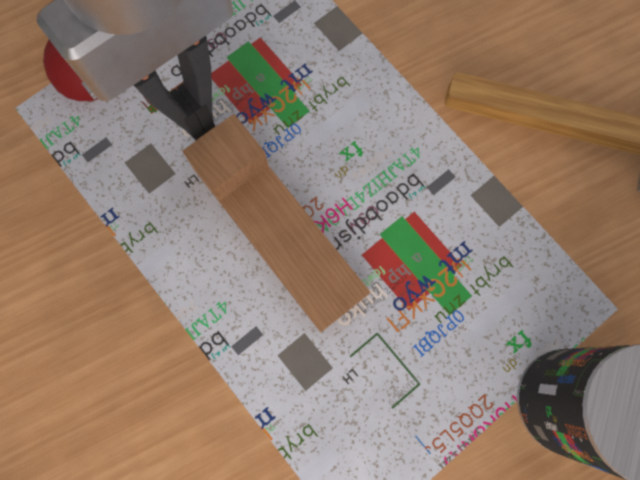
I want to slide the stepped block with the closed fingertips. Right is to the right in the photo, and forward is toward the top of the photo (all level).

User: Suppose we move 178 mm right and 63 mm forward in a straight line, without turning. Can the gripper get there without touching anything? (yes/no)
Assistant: no
